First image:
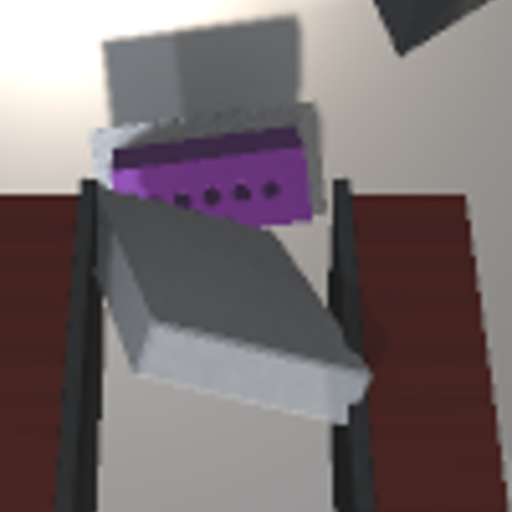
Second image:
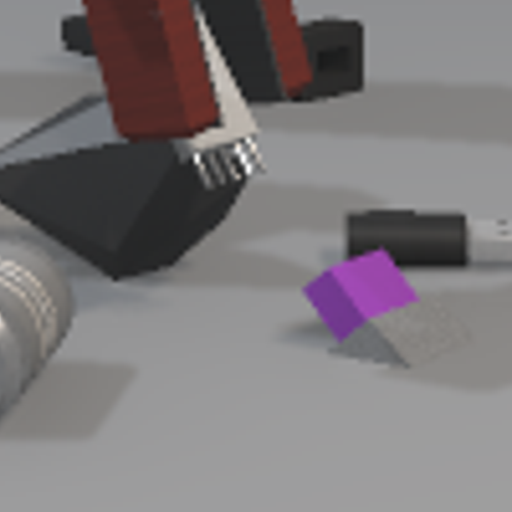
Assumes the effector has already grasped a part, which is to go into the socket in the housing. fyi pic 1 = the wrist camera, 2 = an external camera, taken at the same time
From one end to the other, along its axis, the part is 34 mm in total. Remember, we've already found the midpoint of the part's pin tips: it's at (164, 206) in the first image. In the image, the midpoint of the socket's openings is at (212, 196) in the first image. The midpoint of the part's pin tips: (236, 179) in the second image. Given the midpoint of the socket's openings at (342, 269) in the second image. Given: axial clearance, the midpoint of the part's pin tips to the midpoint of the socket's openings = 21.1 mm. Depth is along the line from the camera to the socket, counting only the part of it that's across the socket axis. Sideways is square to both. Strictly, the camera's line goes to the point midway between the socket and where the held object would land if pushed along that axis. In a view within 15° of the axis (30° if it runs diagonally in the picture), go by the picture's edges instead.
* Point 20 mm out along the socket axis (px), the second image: (269, 167)

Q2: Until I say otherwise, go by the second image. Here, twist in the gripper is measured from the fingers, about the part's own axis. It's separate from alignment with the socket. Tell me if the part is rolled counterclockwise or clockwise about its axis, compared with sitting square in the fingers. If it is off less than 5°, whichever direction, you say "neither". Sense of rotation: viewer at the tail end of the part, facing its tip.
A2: Clockwise
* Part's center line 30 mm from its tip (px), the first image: (243, 353)

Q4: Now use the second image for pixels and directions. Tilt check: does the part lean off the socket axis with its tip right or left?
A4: Left
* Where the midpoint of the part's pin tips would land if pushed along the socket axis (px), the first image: (163, 152)
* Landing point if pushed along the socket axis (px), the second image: (313, 287)
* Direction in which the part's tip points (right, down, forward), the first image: [-0.18, -0.31, 0.93]

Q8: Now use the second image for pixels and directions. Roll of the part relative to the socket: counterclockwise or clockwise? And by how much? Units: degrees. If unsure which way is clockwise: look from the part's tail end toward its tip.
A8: Clockwise, 25°

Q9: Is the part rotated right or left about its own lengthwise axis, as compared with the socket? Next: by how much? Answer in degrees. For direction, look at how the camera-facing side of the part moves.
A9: Left, 25°
